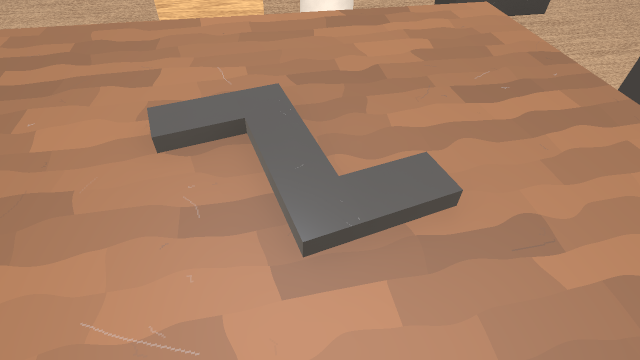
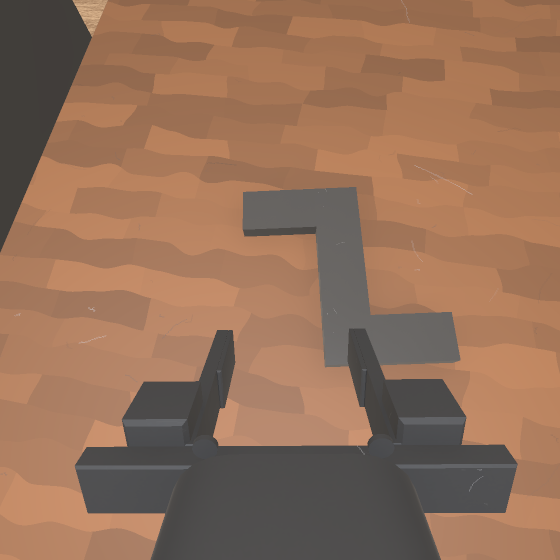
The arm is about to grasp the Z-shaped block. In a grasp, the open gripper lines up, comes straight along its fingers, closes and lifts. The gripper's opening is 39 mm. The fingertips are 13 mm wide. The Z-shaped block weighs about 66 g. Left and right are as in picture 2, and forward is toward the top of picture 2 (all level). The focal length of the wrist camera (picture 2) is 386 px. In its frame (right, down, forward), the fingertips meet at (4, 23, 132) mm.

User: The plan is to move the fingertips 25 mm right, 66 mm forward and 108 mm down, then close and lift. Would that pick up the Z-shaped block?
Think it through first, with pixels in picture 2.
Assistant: Open fingertips: (298, 274) and (357, 273)
Their height above the table: 7 mm
Way in: a finger hits the Z-shaped block at (361, 287).
Answer: No

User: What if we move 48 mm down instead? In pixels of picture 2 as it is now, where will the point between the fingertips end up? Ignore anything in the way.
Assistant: (291, 363)

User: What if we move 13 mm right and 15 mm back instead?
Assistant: (332, 392)
